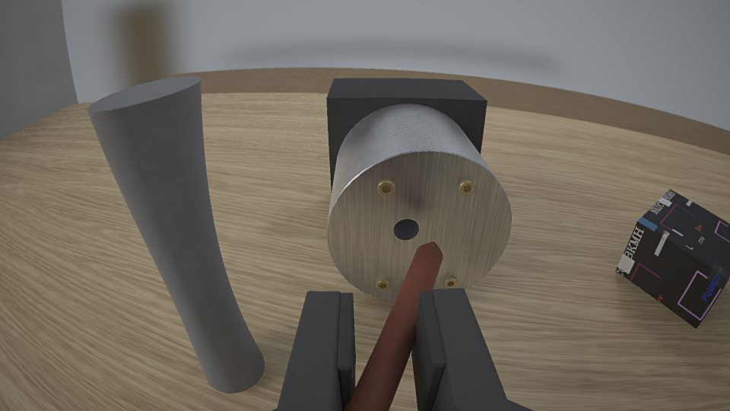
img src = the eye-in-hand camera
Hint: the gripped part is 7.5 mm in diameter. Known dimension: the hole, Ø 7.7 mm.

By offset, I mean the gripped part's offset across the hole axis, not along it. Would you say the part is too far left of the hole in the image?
No
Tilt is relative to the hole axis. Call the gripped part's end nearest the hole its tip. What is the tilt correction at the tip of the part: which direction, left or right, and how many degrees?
Left, 21°
